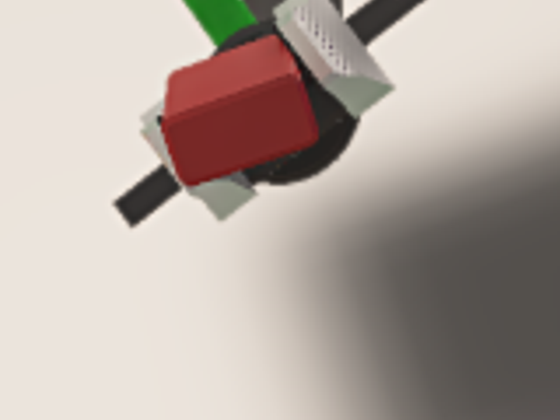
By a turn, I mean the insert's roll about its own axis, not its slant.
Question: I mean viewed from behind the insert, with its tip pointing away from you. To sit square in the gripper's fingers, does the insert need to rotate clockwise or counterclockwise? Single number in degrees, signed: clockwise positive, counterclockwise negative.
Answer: +19
